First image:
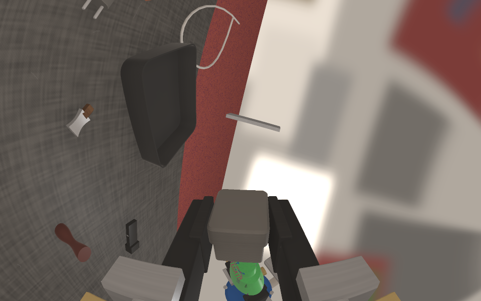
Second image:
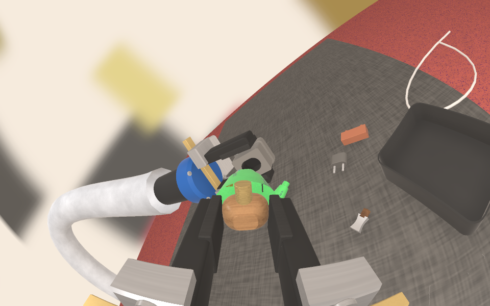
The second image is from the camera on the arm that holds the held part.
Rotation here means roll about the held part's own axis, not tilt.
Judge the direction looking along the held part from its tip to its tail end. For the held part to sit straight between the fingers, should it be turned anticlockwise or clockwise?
anticlockwise

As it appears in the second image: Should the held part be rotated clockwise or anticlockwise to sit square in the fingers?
clockwise

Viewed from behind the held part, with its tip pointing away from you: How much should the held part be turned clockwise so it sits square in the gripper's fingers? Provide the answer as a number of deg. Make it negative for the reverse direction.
+4

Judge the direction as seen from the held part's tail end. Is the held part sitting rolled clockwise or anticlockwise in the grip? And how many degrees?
4° anticlockwise
